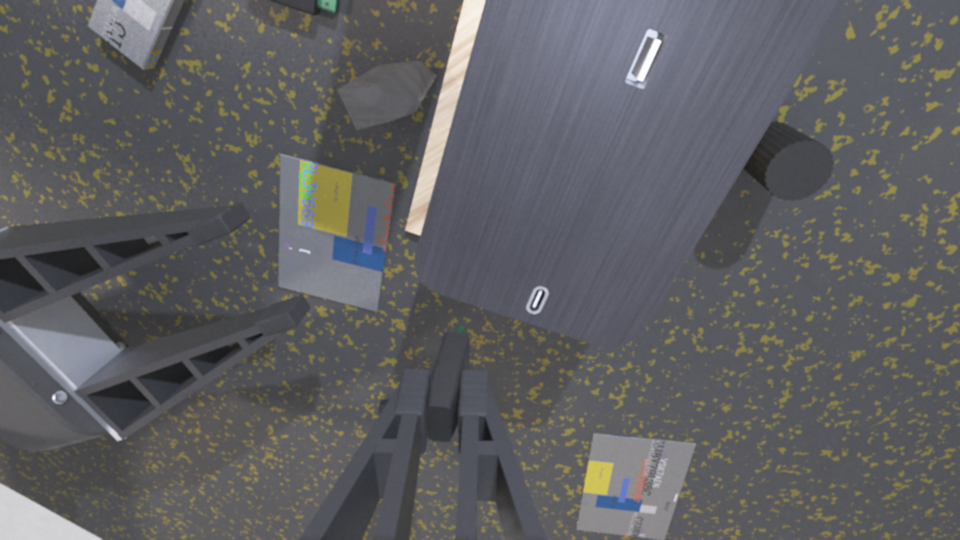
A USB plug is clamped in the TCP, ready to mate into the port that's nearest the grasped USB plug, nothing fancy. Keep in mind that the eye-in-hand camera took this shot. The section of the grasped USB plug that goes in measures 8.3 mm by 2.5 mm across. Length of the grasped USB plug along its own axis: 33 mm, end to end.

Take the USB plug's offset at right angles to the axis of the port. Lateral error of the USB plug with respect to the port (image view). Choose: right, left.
Left

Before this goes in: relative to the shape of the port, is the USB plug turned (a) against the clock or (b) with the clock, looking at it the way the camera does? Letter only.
a

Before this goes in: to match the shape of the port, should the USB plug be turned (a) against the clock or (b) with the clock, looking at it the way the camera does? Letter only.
b

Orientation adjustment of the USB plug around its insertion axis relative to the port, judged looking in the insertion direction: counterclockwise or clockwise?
clockwise
